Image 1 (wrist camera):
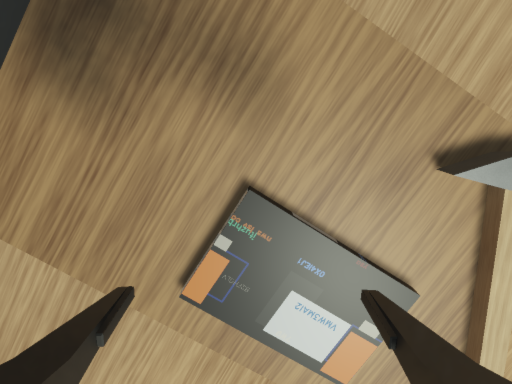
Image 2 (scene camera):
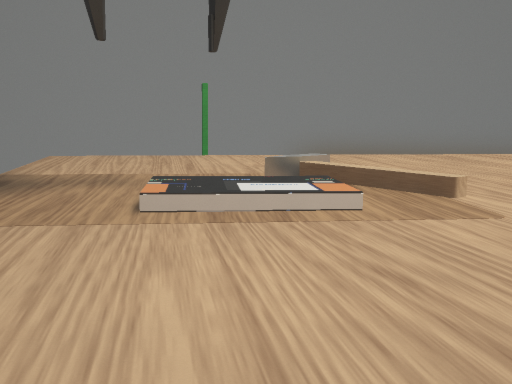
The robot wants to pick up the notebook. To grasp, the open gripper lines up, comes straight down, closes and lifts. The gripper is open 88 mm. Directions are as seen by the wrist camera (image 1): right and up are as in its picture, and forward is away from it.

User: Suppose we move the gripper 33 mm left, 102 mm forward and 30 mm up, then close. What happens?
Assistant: A finger hits the notebook on the way in.

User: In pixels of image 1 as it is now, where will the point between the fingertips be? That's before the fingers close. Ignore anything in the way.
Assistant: [202, 205]

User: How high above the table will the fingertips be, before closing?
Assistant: 7 mm

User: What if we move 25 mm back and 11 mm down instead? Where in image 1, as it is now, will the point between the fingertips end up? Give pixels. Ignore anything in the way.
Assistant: [246, 350]

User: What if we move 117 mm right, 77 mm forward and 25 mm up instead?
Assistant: [442, 214]

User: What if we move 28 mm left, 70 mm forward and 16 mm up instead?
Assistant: [204, 231]

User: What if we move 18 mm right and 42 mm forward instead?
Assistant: [285, 268]

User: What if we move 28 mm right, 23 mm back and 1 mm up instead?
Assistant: [334, 311]

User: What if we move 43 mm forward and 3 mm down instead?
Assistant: [250, 273]

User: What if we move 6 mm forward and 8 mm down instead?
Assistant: [248, 308]
